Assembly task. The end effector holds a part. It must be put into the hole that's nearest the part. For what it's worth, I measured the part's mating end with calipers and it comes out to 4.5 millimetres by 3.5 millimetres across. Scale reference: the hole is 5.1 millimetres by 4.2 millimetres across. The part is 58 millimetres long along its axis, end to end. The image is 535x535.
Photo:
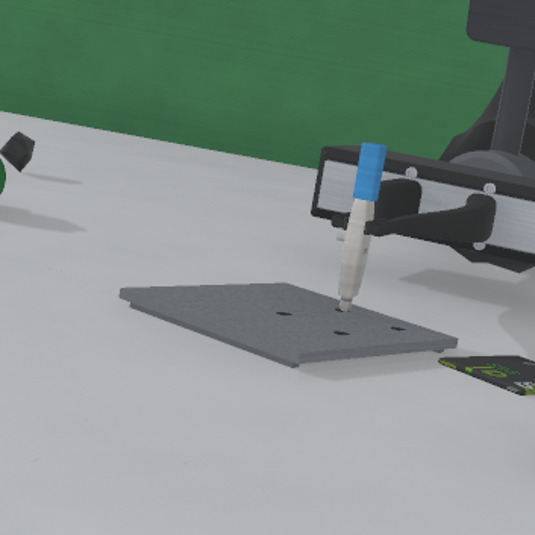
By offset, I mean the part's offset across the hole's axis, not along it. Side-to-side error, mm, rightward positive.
1 mm
